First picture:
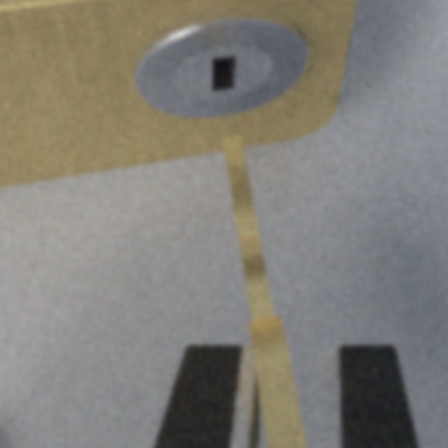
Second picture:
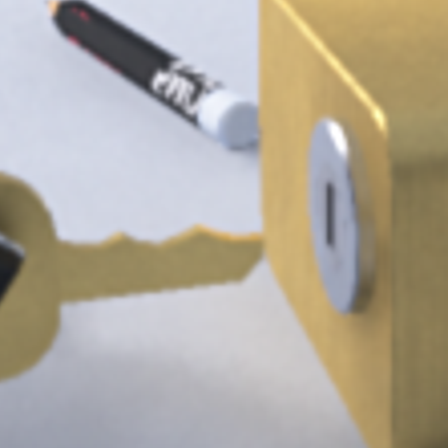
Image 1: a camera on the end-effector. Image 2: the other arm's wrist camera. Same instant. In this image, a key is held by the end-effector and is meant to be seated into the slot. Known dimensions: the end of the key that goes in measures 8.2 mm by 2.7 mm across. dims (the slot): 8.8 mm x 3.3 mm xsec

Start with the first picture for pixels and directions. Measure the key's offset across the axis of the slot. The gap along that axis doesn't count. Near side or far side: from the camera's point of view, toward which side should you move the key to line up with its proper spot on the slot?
Near side

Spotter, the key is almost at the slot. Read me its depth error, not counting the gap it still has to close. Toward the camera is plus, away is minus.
-3 mm

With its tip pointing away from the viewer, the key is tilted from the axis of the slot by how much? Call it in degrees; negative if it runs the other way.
+0.1
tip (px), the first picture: (231,140)
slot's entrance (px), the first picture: (223,73)
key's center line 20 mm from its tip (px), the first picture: (257,285)
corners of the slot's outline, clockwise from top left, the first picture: (211,58), (235,55), (235,88), (212,91)
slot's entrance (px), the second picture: (330,215)
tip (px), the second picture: (261,244)
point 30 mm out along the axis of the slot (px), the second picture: (94,242)
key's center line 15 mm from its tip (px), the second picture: (144,258)
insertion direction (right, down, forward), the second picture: [0.96, -0.07, 0.28]
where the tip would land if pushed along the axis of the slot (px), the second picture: (330,236)
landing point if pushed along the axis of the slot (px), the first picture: (222,84)
